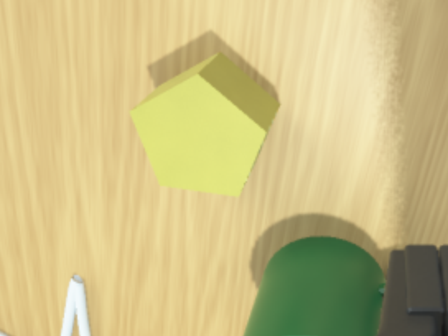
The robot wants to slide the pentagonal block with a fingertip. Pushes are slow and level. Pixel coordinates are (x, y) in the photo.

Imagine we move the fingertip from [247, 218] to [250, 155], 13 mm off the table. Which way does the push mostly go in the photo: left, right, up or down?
up

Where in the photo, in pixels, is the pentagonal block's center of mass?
[210, 127]

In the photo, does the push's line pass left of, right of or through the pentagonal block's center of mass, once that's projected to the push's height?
Right of it

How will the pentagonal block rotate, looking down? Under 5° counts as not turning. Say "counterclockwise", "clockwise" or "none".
counterclockwise
